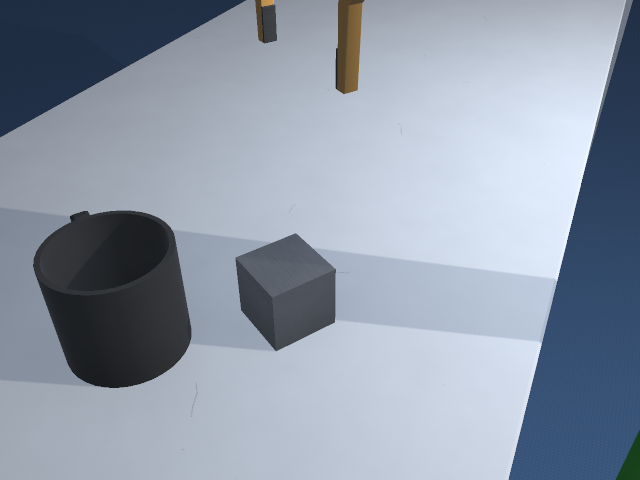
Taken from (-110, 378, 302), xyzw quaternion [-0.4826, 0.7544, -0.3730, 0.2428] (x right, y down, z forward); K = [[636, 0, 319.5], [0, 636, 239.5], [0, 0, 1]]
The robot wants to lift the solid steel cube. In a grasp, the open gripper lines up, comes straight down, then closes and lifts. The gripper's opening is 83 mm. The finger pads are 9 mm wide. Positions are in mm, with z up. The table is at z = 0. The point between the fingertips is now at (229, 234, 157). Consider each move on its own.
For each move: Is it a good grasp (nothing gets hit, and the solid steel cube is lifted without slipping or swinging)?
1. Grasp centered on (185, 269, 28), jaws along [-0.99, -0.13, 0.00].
Yes.
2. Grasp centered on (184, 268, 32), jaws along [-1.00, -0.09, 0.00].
Yes.
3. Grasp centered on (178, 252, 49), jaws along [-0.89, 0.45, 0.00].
No.
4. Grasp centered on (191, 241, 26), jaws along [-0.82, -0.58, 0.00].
No.
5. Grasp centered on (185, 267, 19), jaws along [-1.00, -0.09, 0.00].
Yes.
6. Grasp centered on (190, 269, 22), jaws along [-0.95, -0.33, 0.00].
Yes.
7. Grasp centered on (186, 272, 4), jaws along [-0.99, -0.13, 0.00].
Yes.
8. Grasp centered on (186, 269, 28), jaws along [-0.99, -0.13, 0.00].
Yes.
